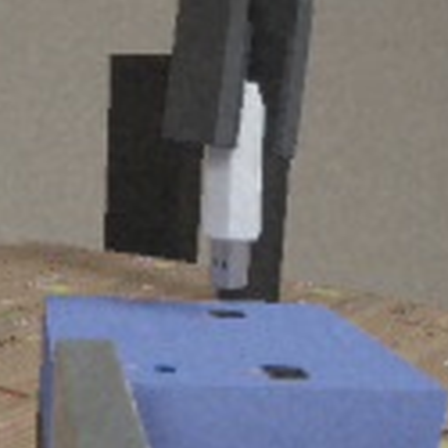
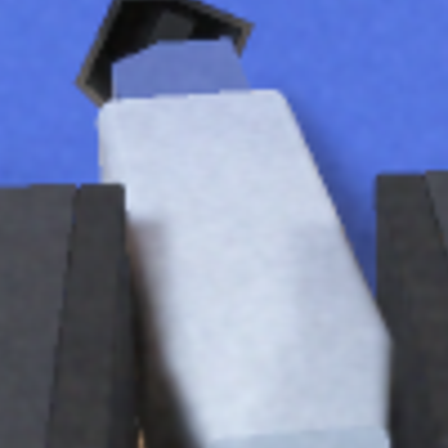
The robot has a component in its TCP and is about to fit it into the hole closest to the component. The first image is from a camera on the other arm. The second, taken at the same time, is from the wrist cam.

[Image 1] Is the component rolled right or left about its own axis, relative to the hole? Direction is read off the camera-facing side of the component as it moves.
right
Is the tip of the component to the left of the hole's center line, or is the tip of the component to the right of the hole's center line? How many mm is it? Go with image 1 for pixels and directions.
left, 0.2 mm
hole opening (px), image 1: (227, 314)
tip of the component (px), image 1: (229, 285)
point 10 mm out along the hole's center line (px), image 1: (230, 275)
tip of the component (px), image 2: (172, 103)
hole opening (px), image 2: (159, 64)
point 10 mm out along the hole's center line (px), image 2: (172, 116)
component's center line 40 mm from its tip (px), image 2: (263, 397)
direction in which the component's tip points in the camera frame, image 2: [-0.14, -0.42, 0.90]
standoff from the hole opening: 7.4 mm
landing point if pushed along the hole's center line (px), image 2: (162, 65)
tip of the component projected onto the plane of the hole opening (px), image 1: (226, 314)
